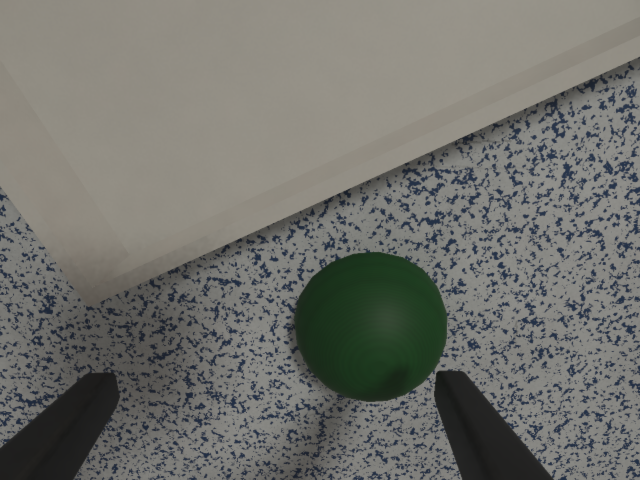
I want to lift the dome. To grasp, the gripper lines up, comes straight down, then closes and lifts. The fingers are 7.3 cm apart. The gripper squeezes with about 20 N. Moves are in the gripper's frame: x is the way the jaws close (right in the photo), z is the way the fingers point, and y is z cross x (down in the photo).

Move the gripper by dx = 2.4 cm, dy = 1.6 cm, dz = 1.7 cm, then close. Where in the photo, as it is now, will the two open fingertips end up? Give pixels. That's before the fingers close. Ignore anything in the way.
(240, 392) and (500, 390)

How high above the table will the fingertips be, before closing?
2.2 cm

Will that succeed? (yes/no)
no
